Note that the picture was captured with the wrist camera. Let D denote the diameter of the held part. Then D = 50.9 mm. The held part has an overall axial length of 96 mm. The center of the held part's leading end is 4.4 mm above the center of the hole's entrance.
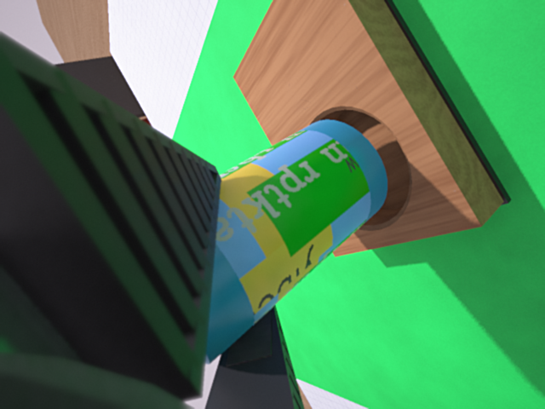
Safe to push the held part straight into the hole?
Not yet. Tilt the held part's back end 5° toward the top of the picture and 2° toward the viewer, pivoting on its leading end. Shift the held part 2.8 mm toward the bottom of the picture. Then guide it straight in.
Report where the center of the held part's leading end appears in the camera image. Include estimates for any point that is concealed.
(340, 170)
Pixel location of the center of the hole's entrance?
(348, 172)
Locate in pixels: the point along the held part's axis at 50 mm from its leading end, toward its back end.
(262, 226)
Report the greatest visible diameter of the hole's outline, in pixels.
123 px
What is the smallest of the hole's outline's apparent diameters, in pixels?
93 px
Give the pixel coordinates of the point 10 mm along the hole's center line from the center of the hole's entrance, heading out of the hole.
(335, 180)
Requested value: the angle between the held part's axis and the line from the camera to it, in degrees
47°
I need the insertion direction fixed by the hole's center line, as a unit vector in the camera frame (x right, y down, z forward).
[0.76, -0.40, 0.52]
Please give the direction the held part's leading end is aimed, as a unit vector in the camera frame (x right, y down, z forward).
[0.72, -0.49, 0.48]
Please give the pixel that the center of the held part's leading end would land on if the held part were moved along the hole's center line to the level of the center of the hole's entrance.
(345, 167)
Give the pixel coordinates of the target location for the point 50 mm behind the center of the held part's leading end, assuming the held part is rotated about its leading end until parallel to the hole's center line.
(258, 215)
